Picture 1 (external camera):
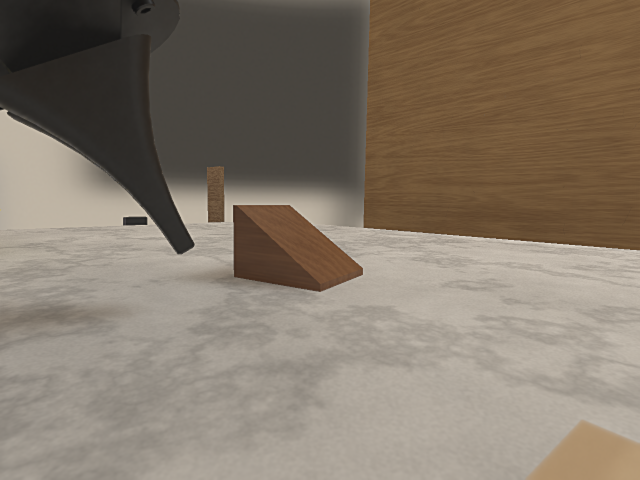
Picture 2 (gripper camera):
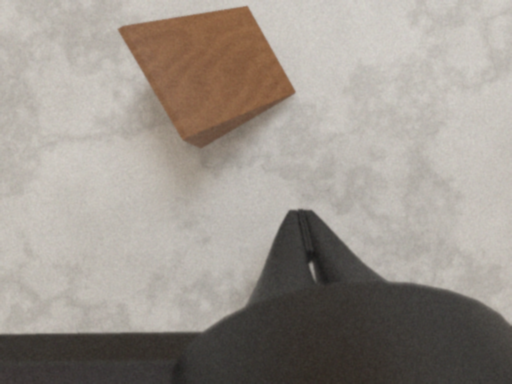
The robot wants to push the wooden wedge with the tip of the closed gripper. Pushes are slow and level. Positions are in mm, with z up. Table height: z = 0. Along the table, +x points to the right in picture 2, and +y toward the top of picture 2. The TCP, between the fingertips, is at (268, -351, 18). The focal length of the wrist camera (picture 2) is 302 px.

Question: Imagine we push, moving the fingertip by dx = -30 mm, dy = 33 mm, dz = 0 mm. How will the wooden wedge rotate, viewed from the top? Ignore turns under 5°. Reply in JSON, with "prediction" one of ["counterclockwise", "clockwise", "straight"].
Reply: {"prediction": "clockwise"}

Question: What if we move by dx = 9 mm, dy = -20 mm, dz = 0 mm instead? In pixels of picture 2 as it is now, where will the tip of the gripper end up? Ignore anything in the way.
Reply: (325, 270)

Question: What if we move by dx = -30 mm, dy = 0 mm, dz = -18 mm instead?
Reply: (218, 208)

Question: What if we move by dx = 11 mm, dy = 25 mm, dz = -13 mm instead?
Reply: (323, 145)
